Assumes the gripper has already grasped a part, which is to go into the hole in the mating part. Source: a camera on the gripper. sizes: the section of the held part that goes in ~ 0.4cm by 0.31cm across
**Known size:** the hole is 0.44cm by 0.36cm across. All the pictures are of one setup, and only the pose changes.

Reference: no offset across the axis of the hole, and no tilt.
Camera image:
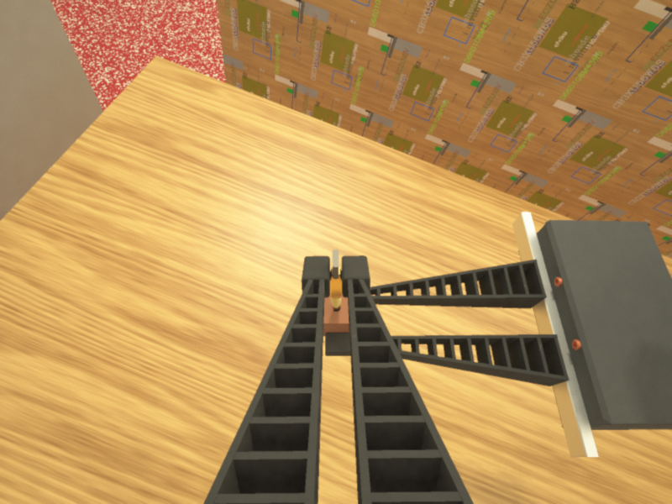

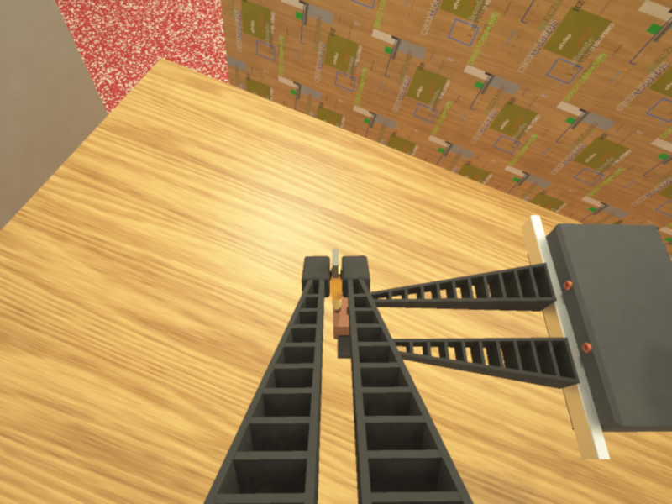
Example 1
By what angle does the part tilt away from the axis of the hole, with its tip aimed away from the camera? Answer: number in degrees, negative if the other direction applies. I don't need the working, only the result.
-2
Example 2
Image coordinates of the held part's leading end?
(336, 309)
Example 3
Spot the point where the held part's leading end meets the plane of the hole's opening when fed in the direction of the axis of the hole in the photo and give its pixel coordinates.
(336, 311)
